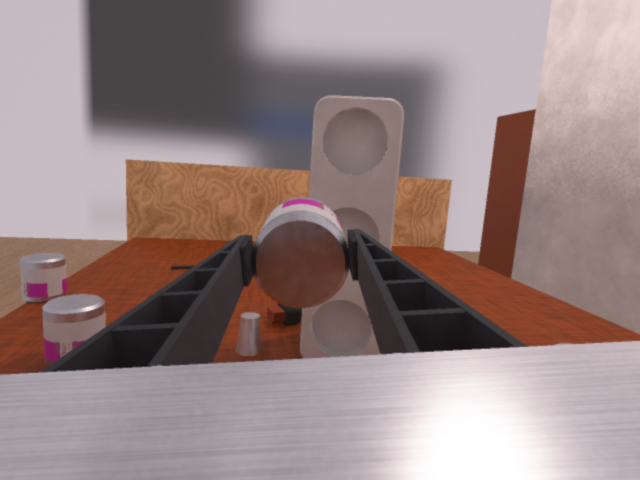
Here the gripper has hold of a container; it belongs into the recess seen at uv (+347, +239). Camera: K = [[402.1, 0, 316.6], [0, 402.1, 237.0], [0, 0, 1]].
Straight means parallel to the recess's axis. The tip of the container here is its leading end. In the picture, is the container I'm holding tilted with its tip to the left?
Yes
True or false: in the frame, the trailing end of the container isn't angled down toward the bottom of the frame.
False
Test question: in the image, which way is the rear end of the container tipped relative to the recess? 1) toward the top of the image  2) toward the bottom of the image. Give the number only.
2
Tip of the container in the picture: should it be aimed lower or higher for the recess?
lower
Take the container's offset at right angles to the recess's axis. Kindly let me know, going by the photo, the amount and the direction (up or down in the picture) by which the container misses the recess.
Up, 15 mm
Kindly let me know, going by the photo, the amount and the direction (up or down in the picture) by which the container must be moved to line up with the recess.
Down, 15 mm
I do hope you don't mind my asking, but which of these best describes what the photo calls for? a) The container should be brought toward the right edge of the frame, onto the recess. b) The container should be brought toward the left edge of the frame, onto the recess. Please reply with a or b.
a
